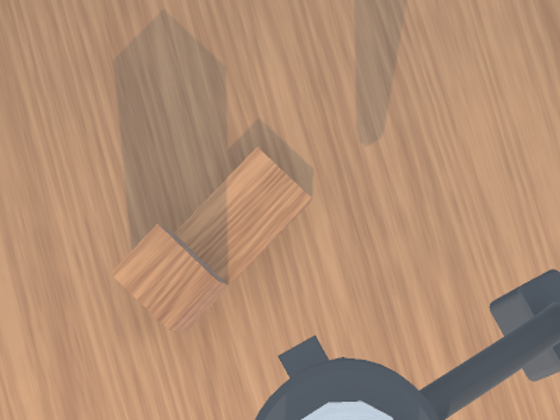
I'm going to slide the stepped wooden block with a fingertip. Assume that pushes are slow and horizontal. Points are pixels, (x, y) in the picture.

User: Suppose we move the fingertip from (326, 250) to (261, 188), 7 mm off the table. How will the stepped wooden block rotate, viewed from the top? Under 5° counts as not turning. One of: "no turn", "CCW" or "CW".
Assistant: CCW
